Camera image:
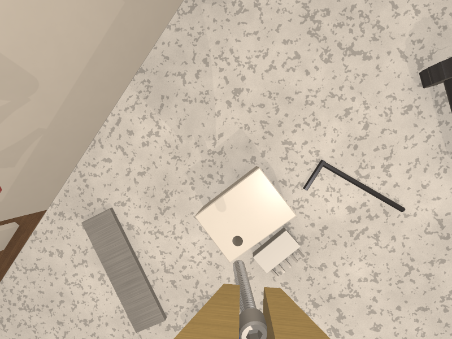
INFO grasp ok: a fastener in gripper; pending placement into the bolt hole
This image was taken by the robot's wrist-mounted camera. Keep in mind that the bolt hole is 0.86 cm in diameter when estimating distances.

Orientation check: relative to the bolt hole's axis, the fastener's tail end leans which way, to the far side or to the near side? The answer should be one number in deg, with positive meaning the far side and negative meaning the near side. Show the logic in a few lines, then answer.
If it were straight, the fastener would be seen about 30° from end-on
It's seen about 37° from end-on
Its tail end leans 37 - 30 = 7° to the far side, so its tip points to the near side
Answer: 7

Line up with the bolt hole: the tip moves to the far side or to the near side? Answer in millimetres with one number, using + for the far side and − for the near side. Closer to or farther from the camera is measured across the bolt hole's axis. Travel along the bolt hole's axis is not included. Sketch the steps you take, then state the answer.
Tip at (238, 265), bolt hole at (237, 241)
Gap along the axis ≈ 30.5 mm
Pushed straight in, it lands at (239, 244)
Its miss has a component of 3.0 px to the far side
Scale that way ≈ 1.21 px/mm
Offset = 3.0 / 1.21 = 2.5 mm
Answer: -2.5

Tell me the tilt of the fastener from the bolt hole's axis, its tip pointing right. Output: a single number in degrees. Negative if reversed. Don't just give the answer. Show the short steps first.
Tip at (238, 265)
30 mm back along its center line: (247, 305)
If it were straight, that would be at (237, 299)
The difference has a component of 10.7 px right
At about 2.06 px/mm, that's 10.7 / 2.06 = 5.2 mm
Its tail end leans asin(5.2 / 30) = 10° that way, so its tip points left
Answer: -10

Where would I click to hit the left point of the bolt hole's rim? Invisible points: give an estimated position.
(232, 240)

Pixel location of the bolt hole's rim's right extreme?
(242, 241)

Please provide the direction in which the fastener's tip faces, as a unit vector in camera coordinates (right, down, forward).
[-0.08, -0.16, 0.98]
